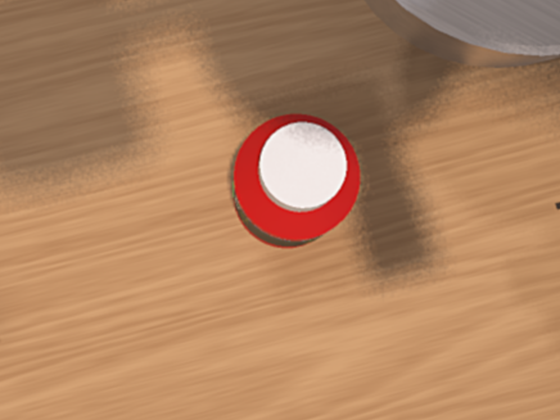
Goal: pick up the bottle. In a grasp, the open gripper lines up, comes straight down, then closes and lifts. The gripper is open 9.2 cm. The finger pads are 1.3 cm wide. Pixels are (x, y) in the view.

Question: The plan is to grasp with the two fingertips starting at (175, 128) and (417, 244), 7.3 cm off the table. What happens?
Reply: It's held firmly, and lifts cleanly.
